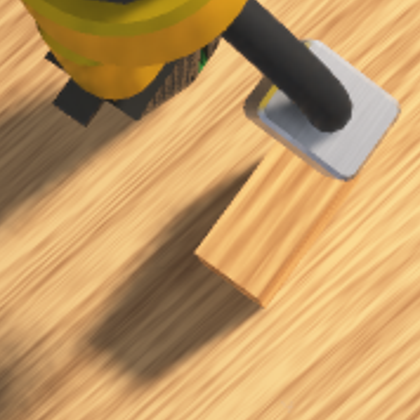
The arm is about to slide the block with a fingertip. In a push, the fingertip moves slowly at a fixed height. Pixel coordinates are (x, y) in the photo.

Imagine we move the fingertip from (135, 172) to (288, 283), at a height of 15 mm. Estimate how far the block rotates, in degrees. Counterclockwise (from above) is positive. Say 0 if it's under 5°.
56
